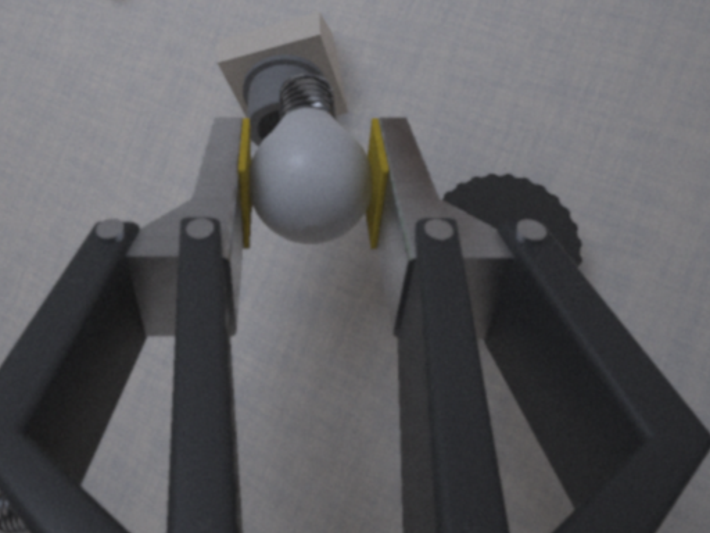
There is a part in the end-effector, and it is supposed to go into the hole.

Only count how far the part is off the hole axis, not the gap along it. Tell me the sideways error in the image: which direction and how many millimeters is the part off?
Right, 5.8 mm
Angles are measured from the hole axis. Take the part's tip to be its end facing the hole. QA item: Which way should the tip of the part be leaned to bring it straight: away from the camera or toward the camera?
The tip should be leaned 2° toward the camera.
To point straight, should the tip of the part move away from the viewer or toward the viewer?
toward
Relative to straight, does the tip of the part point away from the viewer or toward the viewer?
away
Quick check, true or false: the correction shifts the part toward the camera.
False
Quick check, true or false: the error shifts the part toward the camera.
True
